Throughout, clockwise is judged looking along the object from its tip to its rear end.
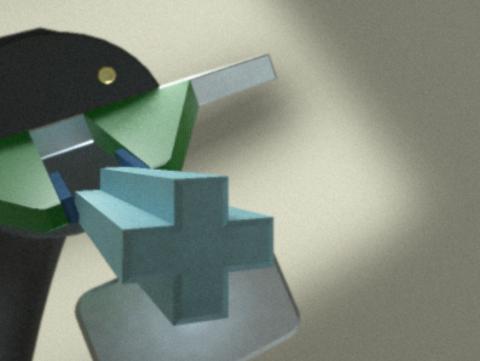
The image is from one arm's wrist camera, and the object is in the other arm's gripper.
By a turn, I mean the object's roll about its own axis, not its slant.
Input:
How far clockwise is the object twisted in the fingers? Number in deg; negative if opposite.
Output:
20
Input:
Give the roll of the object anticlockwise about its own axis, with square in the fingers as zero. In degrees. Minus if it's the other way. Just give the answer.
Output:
-20
